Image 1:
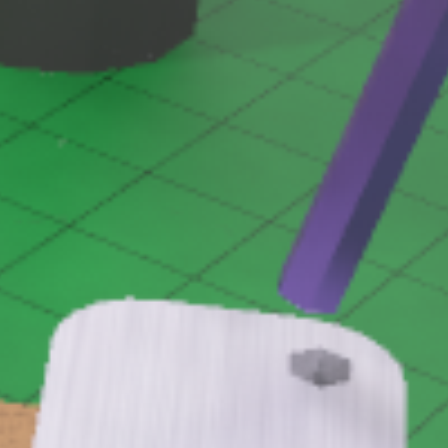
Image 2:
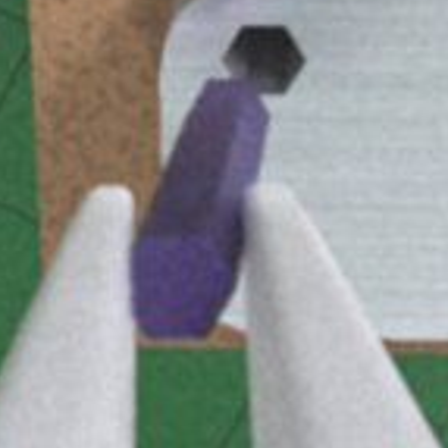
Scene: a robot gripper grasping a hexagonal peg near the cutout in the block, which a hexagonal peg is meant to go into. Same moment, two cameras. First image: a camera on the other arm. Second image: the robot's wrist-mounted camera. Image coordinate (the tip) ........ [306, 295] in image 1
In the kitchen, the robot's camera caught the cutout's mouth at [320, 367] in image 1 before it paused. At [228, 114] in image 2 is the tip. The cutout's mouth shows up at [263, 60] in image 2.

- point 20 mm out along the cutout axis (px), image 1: [345, 213]
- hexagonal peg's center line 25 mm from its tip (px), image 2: [213, 164]
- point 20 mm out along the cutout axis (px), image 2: [252, 143]
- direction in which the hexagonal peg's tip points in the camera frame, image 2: [0.08, -0.25, 0.97]
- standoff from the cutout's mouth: 7.3 mm
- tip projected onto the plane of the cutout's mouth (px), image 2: [233, 85]
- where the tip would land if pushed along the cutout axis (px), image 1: [297, 350]

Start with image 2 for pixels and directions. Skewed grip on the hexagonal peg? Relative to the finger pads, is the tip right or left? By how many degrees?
right, 5°

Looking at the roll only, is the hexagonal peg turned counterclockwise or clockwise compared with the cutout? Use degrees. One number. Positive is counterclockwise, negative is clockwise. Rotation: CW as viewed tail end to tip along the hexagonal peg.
0

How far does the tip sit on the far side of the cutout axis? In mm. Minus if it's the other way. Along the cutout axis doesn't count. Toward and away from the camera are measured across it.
3.0

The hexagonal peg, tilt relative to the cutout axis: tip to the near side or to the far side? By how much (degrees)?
far side, 13°

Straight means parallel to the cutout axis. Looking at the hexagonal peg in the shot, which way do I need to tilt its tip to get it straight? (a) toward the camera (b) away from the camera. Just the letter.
a
